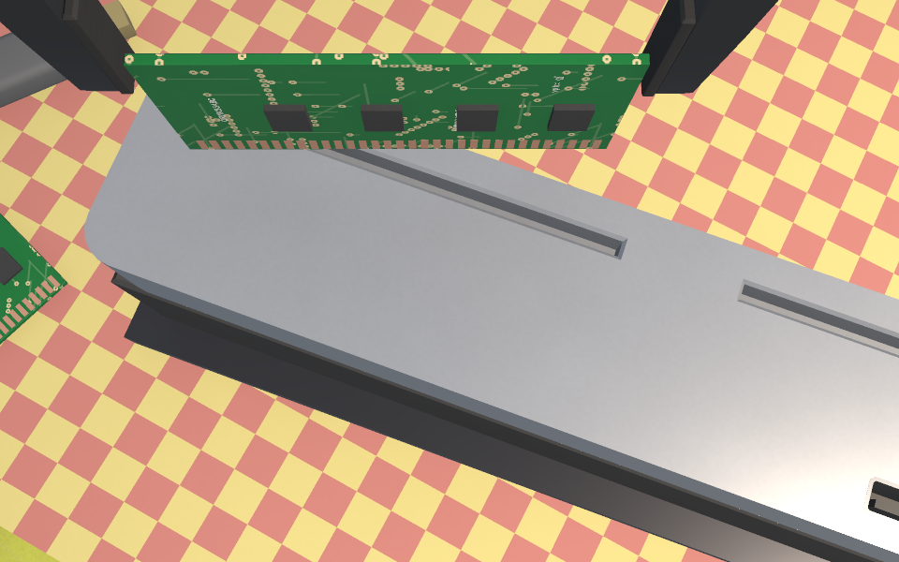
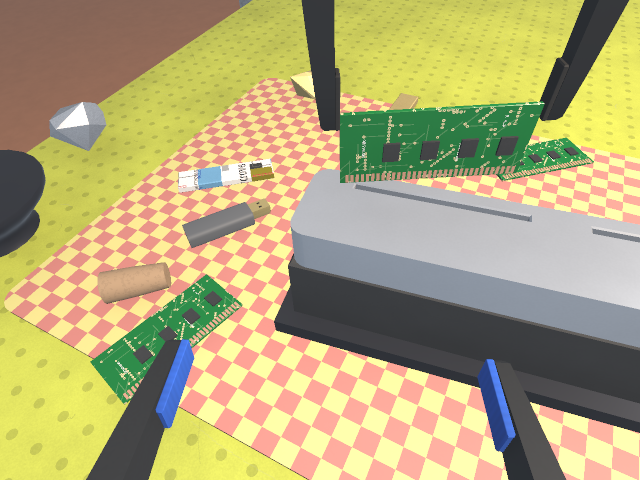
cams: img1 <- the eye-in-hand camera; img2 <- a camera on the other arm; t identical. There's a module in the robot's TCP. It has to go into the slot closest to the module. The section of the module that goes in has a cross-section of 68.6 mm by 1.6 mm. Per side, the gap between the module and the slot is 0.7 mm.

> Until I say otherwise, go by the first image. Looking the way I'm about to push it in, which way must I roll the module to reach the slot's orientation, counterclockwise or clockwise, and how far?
Clockwise, 20°.

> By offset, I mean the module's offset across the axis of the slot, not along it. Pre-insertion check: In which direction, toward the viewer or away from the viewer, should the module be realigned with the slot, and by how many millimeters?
Toward the viewer, 2.8 mm

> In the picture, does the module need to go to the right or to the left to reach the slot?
It needs to go to the right.

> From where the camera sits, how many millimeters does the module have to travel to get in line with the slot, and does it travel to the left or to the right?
5.5 mm, to the right
